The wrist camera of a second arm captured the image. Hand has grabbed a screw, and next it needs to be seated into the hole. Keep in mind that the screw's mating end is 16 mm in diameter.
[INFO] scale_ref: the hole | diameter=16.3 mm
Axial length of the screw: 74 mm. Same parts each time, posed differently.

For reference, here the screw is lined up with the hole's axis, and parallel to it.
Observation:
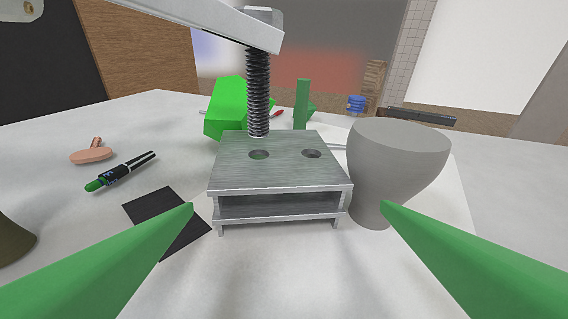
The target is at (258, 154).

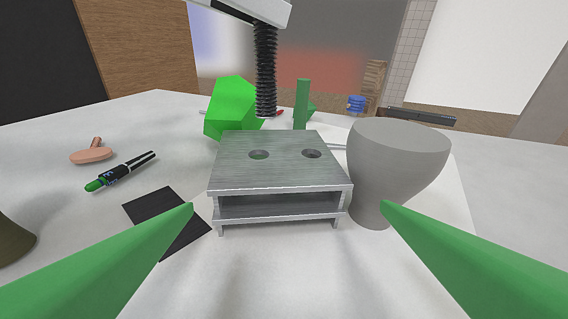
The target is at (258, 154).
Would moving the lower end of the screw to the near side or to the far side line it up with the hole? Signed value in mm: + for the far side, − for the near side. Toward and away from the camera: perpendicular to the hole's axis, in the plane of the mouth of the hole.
-2.3
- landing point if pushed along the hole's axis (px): (266, 152)

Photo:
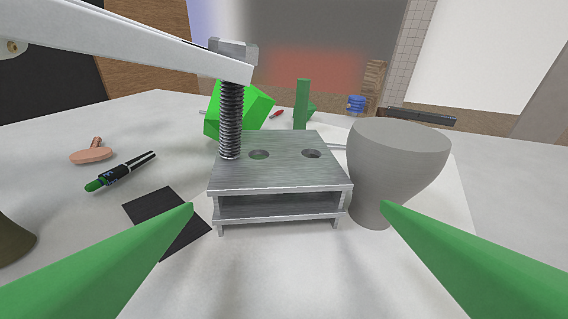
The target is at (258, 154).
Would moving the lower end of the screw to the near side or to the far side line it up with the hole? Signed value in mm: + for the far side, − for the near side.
1.1
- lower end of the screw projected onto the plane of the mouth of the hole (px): (229, 156)

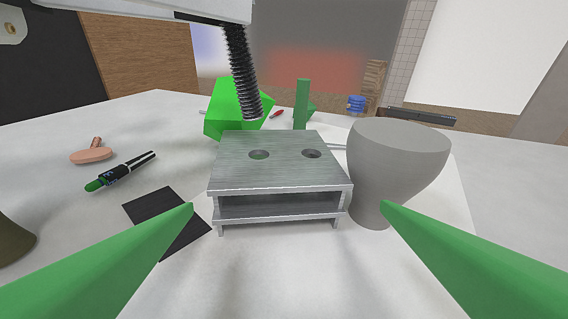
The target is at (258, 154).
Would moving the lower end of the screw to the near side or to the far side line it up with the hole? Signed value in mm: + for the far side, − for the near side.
-2.8
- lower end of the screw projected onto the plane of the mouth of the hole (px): (254, 152)

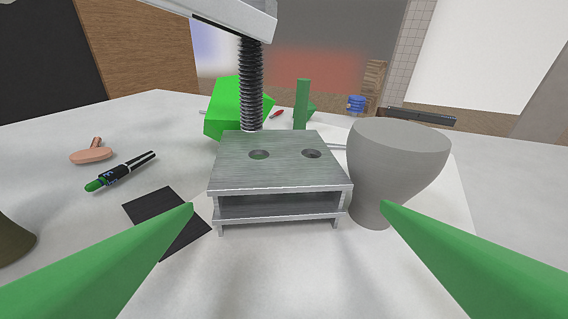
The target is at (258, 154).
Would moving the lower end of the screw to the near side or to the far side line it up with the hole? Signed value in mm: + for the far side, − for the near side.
1.9
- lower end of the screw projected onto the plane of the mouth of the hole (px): (252, 155)

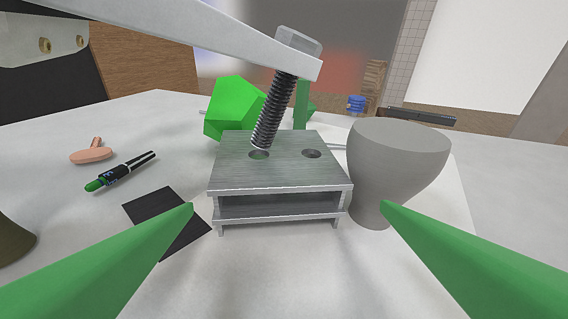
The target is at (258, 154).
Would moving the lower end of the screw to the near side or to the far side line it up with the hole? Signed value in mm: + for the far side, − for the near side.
3.1
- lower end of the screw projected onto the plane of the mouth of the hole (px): (259, 156)

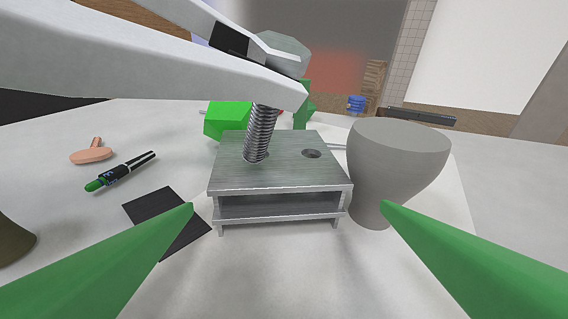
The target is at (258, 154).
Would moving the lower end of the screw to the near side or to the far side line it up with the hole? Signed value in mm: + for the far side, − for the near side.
15.0
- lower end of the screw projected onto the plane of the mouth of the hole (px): (253, 164)

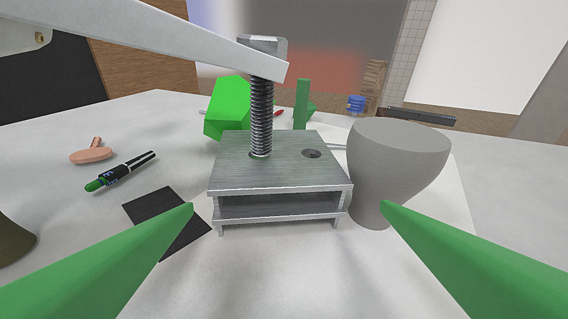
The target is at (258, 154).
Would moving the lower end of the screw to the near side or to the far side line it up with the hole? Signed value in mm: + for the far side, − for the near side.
3.6
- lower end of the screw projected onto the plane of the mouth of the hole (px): (261, 156)
